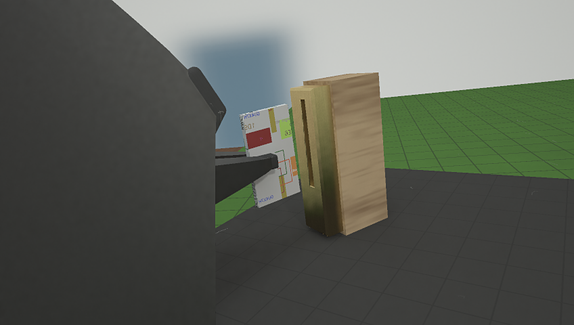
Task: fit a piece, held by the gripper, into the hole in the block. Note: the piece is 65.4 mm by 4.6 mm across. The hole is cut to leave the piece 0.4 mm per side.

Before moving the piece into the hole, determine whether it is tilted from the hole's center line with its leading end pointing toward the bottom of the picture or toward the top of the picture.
up
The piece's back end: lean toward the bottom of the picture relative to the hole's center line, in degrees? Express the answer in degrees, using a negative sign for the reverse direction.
+2
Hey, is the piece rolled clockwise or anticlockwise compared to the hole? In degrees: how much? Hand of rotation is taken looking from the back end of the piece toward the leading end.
0 degrees
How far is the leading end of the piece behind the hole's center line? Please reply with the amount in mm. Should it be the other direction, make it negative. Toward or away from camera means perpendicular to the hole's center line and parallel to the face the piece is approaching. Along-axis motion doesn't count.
-0.2
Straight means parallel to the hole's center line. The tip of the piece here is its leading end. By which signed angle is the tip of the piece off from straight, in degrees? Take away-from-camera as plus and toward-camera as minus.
+3°
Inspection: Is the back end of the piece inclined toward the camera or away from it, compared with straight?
The back end is inclined 3° toward the camera.
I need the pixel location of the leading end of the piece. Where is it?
[292, 148]
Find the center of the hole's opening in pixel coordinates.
[307, 144]
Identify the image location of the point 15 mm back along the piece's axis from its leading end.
[275, 154]
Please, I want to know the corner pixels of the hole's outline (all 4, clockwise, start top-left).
[299, 99], [304, 99], [314, 187], [309, 185]
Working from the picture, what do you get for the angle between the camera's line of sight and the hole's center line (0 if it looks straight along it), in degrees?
57 degrees
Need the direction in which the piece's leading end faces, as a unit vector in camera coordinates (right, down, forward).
[0.80, -0.27, 0.53]
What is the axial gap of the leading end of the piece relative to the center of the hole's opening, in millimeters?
13.4 mm
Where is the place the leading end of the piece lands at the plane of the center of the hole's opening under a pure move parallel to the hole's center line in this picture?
[307, 144]
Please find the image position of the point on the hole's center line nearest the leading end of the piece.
[292, 148]
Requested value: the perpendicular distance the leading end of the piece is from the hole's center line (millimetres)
0.4 mm
